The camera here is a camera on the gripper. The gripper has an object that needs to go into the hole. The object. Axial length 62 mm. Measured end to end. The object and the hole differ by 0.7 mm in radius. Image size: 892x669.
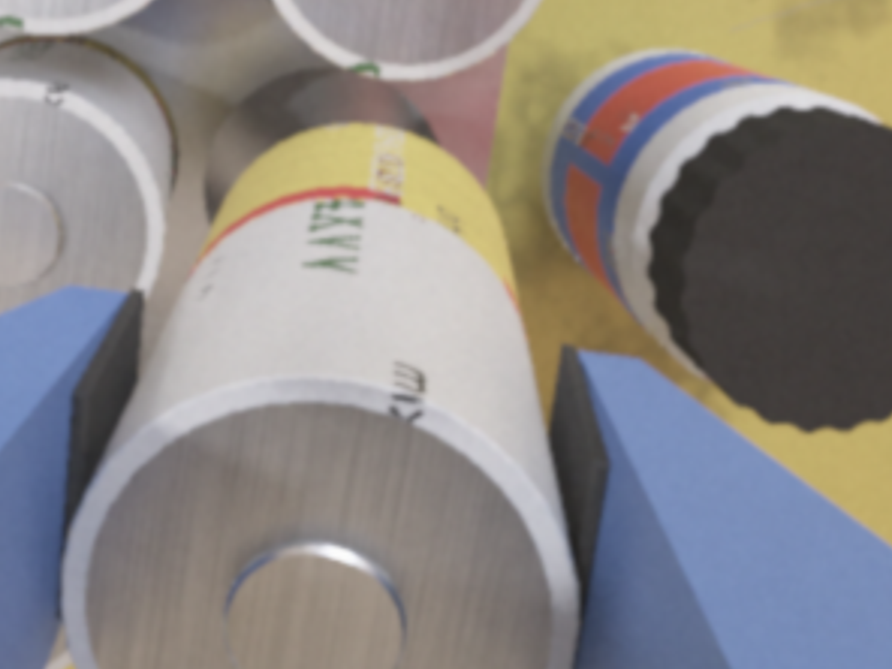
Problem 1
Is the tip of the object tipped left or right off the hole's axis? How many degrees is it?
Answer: right, 9°
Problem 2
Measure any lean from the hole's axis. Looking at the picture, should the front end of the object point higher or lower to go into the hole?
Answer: lower
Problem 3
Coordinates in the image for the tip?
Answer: (357, 267)
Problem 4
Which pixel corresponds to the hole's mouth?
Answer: (325, 187)
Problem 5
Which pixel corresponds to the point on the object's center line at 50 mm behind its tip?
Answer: (327, 520)
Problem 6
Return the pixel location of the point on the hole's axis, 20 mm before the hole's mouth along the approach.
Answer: (340, 225)
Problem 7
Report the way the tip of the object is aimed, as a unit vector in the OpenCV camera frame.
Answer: [0.07, -0.20, 0.98]
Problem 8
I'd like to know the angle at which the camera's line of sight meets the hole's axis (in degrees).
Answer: 15°
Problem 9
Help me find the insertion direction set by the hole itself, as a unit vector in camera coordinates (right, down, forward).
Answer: [-0.09, -0.14, 0.99]
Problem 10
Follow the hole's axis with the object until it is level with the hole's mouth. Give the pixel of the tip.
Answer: (325, 186)
